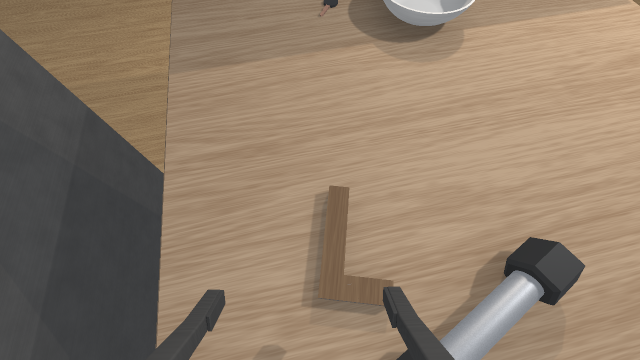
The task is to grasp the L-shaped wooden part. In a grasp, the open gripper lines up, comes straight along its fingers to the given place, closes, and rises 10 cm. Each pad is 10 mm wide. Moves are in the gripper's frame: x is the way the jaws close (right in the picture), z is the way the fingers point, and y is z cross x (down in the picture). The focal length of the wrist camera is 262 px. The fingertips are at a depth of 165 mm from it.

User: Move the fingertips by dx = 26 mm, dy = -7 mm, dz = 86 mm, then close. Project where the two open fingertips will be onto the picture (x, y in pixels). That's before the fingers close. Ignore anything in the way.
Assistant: (283, 229) and (388, 227)

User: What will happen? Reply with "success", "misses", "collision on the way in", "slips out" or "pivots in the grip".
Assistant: success

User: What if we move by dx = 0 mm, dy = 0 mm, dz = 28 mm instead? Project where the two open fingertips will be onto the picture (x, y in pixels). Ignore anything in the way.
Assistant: (237, 271) and (373, 269)

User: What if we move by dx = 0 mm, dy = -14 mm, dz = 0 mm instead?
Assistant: (223, 276) and (384, 273)

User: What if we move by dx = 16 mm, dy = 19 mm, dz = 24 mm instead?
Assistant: (261, 297) and (396, 295)

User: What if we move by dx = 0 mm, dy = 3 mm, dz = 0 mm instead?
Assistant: (225, 300) and (382, 298)

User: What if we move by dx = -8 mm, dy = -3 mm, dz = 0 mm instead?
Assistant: (212, 291) and (371, 289)

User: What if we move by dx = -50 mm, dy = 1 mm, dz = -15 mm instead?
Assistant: (129, 317) and (302, 314)

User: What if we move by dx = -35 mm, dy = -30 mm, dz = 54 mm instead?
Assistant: (200, 219) and (324, 217)

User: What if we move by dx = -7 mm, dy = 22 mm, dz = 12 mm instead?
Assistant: (224, 313) and (367, 310)
